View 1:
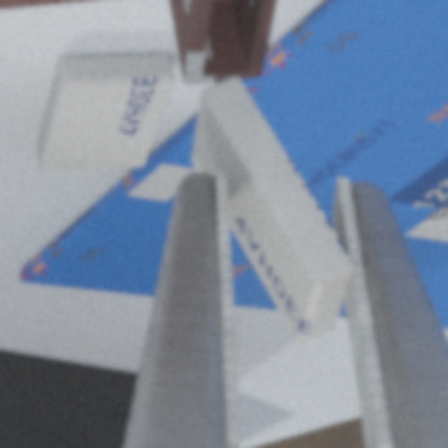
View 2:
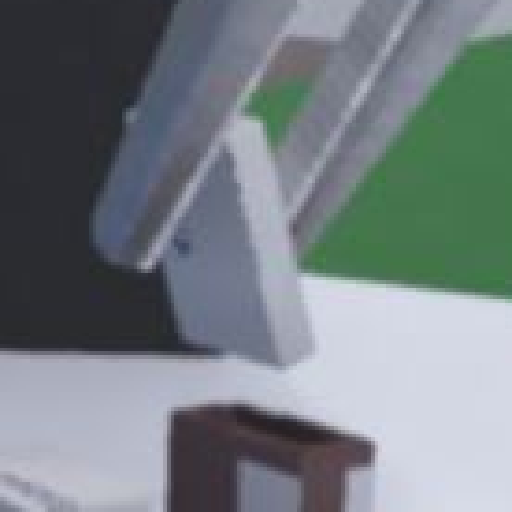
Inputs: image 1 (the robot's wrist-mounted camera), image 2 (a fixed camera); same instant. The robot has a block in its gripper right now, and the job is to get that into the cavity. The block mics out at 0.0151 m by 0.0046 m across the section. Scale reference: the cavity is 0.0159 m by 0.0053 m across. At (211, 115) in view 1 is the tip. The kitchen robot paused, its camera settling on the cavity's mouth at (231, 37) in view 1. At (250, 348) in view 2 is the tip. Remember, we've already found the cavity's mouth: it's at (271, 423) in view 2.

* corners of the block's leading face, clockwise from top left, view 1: (200, 88), (233, 74), (221, 140), (191, 154)
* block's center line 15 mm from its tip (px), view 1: (281, 230)
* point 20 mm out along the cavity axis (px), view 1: (265, 208)
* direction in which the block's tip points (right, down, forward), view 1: [-0.47, -0.70, 0.53]
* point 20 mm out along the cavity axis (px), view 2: (278, 211)
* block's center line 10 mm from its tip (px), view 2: (226, 254)
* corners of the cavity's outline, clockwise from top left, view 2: (196, 410), (239, 402), (348, 437), (304, 445)
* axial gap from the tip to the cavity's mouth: 6 mm
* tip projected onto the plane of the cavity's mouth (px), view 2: (248, 405)
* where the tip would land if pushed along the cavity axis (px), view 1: (203, 71)
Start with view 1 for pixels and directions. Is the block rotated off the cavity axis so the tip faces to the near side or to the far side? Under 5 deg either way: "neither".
neither
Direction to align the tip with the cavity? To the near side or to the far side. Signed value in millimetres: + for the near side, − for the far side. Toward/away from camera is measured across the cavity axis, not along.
+6
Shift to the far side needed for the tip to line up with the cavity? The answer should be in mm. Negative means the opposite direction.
-6
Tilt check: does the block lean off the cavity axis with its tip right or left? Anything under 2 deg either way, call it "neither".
left
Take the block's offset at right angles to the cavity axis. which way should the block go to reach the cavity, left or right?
right
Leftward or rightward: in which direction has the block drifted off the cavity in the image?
Leftward
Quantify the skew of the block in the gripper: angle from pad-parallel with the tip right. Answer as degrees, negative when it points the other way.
-30
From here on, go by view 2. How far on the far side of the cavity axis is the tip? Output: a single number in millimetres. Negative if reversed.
+7
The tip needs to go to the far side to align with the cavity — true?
no
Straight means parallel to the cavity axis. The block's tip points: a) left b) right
b
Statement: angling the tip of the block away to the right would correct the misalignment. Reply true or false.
false
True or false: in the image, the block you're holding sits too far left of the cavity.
True
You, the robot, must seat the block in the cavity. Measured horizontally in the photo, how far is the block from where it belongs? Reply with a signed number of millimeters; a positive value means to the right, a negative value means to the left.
-2 mm
